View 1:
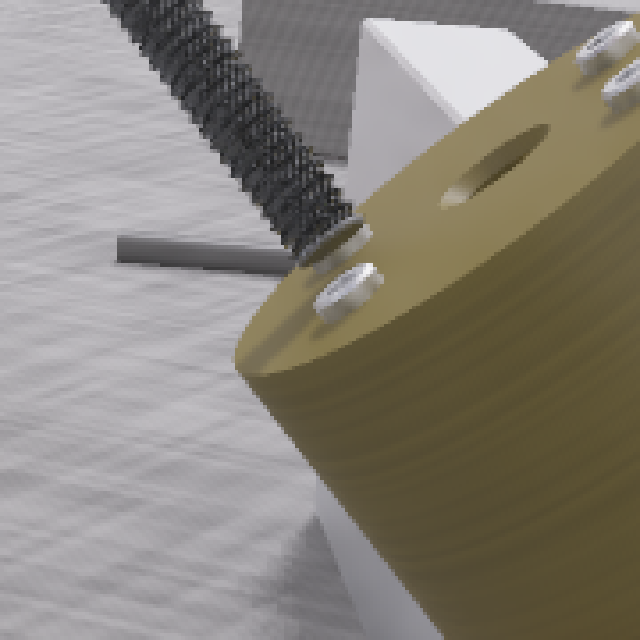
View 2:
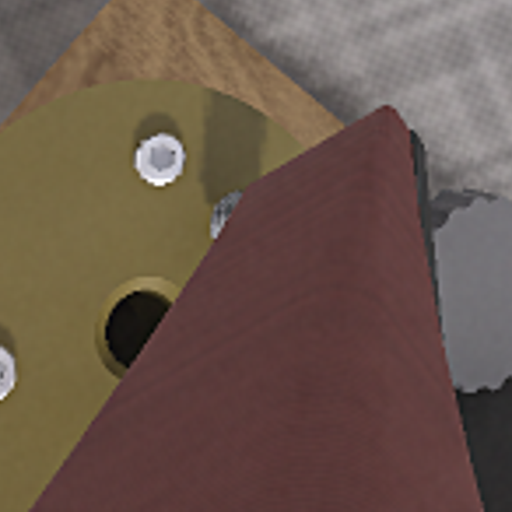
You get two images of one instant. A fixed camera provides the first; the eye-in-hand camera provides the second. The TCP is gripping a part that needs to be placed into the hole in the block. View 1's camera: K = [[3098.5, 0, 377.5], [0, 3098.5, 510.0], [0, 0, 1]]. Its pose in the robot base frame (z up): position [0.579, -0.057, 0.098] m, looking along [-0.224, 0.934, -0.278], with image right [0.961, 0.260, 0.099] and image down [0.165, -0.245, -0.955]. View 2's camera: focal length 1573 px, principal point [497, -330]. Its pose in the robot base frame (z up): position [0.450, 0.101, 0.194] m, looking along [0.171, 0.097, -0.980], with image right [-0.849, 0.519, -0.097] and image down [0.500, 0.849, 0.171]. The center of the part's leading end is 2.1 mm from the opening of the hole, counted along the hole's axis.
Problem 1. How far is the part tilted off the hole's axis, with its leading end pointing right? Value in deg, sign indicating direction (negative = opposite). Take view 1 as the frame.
0
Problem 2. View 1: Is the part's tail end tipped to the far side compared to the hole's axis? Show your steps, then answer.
If it were straight, the part would be seen about 79° from end-on
It's seen about 99° from end-on
Its tail end leans 99 - 79 = 20° to the far side, so its leading end points to the near side
Answer: yes
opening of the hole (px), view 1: [494, 165]
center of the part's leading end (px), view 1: [333, 244]
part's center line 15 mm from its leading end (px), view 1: [206, 74]
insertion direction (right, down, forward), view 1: [0.59, 0.76, 0.26]
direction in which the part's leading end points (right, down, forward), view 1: [0.59, 0.80, -0.08]
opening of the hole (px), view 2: [145, 329]
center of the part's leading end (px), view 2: [236, 221]
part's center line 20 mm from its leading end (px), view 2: [344, 252]
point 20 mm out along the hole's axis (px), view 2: [184, 327]
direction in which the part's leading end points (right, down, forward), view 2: [-0.61, 0.14, 0.78]
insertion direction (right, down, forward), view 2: [-0.36, 0.37, 0.86]
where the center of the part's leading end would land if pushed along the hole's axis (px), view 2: [231, 223]
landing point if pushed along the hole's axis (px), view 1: [351, 268]
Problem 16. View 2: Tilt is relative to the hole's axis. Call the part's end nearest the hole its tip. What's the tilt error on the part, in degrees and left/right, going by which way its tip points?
17° left
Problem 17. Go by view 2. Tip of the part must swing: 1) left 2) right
2
